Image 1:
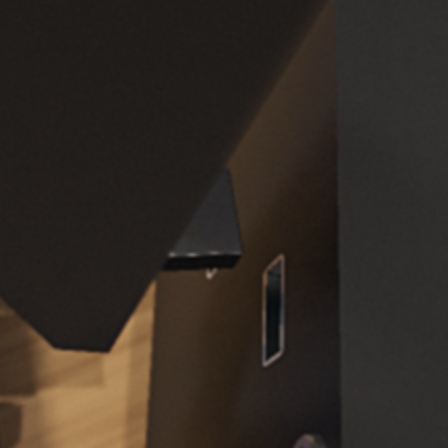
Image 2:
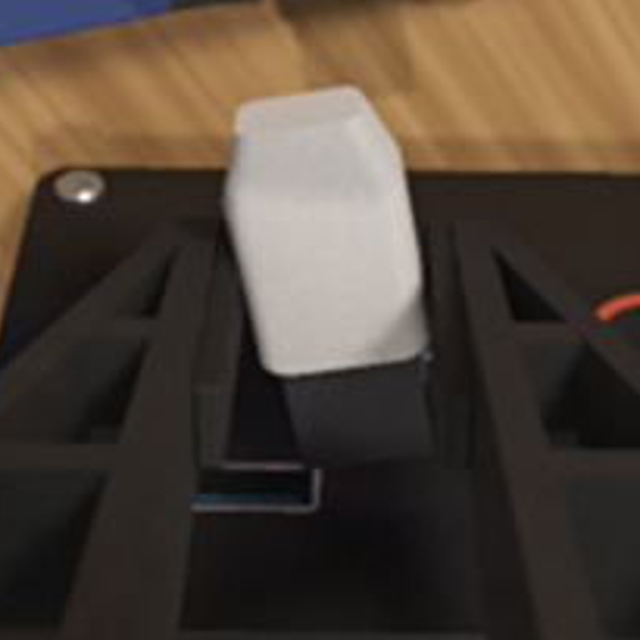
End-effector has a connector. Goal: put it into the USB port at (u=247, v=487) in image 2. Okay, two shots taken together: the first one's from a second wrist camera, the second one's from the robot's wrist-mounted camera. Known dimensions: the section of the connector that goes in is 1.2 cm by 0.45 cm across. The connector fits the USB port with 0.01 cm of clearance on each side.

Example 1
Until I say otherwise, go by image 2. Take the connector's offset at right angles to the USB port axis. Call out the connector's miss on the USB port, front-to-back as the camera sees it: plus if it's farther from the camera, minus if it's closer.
-1 mm
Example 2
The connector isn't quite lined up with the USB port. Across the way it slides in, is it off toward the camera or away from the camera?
toward
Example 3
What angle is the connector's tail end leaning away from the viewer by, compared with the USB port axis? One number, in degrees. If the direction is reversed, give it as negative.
8
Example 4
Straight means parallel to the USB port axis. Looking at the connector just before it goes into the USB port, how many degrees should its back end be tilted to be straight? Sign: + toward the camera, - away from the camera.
+8°
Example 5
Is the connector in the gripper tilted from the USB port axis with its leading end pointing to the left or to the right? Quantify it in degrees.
11° right
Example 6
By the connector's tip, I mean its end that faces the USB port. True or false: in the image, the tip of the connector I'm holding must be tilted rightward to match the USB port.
False
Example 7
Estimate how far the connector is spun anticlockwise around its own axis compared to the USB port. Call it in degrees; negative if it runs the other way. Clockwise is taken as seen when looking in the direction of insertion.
0
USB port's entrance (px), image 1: (273, 310)
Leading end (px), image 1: (231, 217)
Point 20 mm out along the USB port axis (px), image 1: (115, 281)
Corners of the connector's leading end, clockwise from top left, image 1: (229, 165), (244, 254), (234, 269), (220, 183)
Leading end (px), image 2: (370, 448)
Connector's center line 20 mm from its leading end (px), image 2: (330, 262)
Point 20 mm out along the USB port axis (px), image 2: (242, 325)
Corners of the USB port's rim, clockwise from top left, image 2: (183, 467), (314, 469), (313, 507), (179, 505)
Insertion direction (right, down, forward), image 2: [0.00, 0.79, 0.61]
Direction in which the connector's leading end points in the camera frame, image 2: [0.18, 0.85, 0.49]
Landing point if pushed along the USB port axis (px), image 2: (368, 493)
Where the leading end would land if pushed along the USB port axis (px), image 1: (276, 226)
